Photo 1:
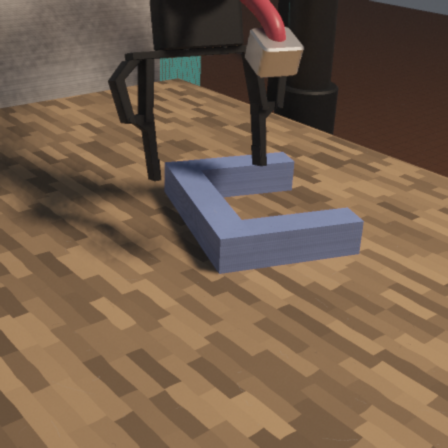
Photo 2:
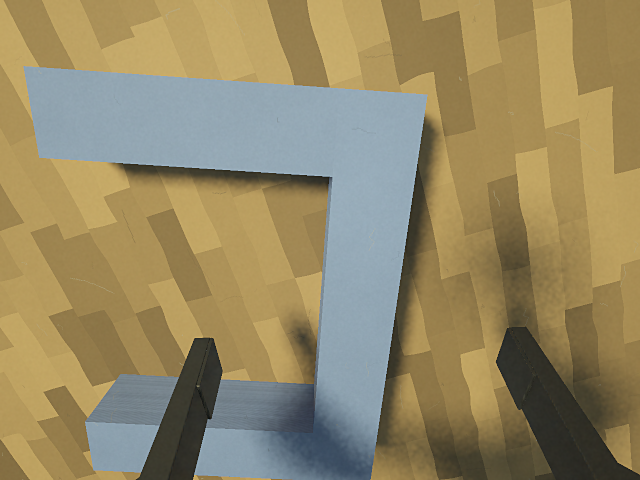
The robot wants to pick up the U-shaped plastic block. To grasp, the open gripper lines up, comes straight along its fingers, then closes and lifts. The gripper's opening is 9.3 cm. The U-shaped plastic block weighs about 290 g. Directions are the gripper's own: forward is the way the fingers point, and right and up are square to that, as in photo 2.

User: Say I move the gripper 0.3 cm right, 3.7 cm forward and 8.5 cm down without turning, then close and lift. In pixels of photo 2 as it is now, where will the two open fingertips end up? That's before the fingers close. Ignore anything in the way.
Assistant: (267, 402) and (441, 397)

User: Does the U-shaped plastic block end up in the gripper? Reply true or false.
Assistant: false

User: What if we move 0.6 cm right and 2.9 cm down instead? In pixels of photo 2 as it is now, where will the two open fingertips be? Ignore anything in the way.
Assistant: (247, 404) and (498, 396)

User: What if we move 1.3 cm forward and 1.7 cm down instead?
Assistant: (233, 355) and (477, 346)

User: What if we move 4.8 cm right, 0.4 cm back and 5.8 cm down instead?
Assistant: (361, 451) and (592, 444)

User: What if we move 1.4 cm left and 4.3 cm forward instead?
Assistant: (206, 274) and (426, 266)

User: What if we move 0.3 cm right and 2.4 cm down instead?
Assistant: (237, 398) and (492, 390)
